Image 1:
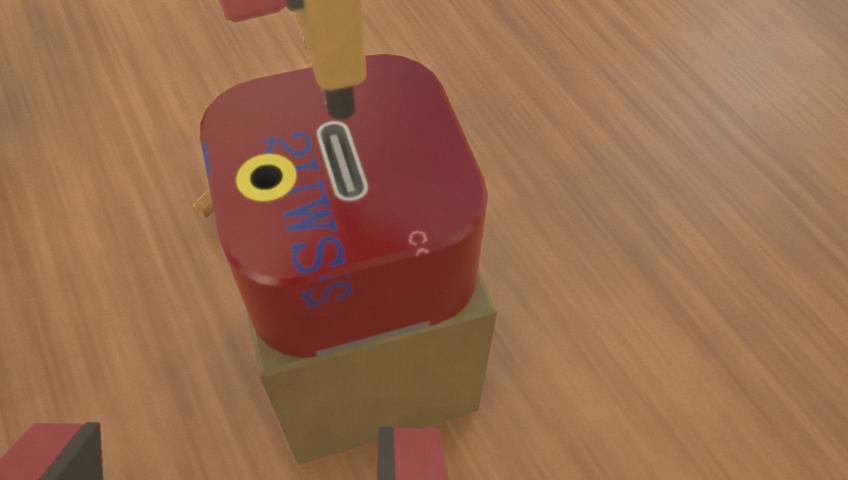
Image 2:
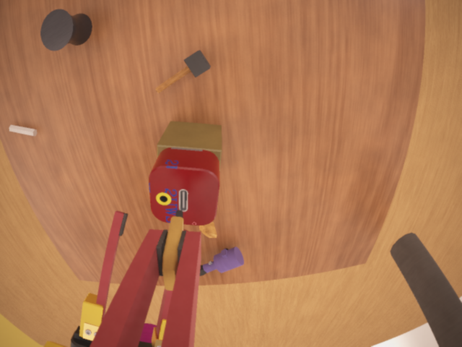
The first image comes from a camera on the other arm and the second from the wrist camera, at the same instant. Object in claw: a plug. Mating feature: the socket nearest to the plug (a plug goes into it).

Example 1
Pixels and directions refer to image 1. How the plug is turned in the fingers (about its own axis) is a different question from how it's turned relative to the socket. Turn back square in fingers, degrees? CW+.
-3°

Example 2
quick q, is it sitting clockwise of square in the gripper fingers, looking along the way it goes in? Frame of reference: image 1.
yes
